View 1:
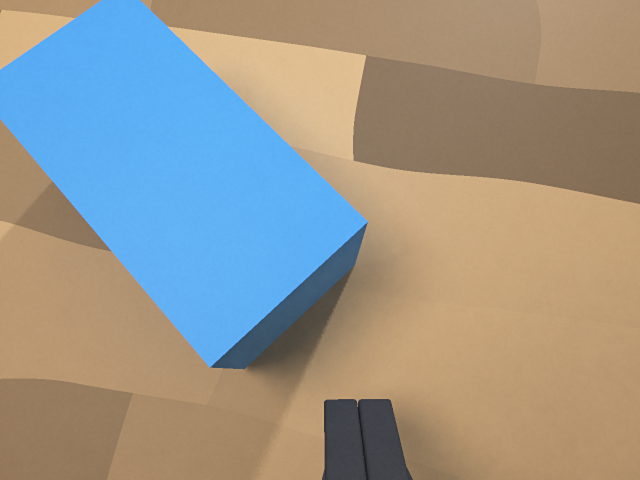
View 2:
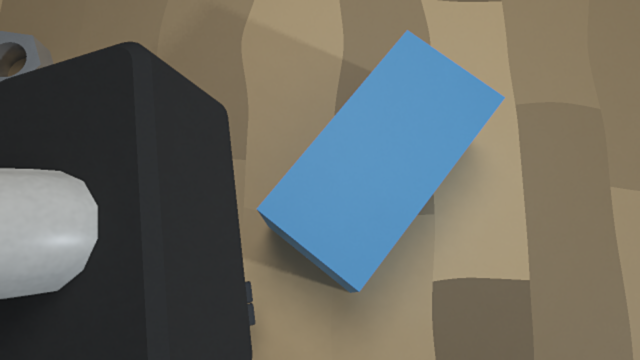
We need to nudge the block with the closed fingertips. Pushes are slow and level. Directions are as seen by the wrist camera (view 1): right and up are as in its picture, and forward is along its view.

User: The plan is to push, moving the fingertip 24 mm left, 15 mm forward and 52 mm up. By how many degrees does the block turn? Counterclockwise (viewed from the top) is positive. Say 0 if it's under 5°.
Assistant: 8
